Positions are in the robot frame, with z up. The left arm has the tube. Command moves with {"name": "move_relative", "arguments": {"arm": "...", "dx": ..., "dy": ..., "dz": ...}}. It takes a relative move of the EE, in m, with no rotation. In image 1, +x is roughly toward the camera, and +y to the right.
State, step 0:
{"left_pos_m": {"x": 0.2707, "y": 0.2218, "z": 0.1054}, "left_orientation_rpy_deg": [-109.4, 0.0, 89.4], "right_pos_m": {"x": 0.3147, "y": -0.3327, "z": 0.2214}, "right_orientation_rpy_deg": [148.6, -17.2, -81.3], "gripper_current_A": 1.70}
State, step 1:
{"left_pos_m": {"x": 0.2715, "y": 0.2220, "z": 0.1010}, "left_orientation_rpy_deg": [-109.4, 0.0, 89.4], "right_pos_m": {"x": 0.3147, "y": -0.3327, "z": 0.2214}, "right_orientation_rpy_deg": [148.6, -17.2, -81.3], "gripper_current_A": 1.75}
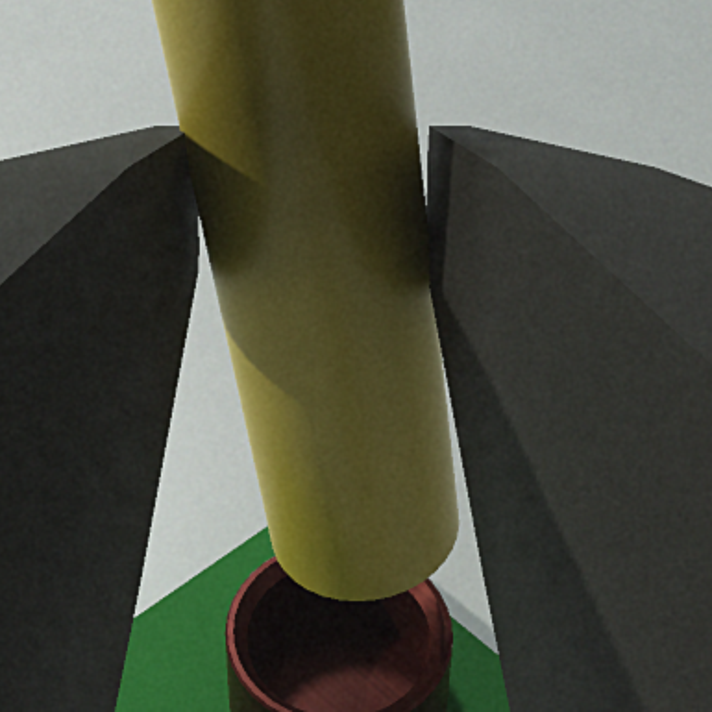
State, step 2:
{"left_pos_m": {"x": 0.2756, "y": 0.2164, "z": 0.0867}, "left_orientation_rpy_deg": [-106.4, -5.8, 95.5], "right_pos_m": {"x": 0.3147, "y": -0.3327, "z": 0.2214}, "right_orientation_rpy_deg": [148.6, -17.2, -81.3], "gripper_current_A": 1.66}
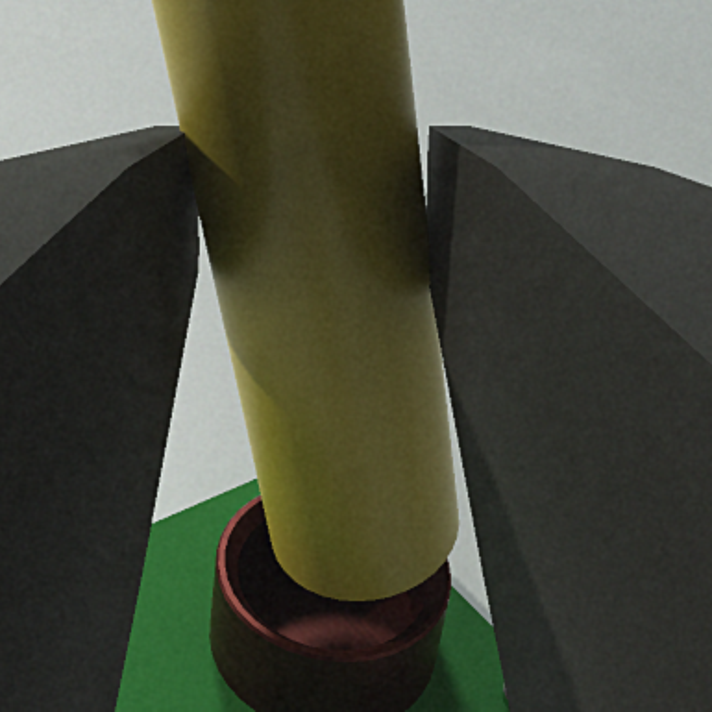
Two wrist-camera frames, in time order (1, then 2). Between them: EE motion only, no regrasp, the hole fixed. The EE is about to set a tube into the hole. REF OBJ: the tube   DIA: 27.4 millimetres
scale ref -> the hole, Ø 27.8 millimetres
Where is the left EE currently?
{"x": 0.2756, "y": 0.2164, "z": 0.0867}
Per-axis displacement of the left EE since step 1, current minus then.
{"x": 0.0041, "y": -0.0056, "z": -0.0143}
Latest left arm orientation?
[-106.4, -5.8, 95.5]
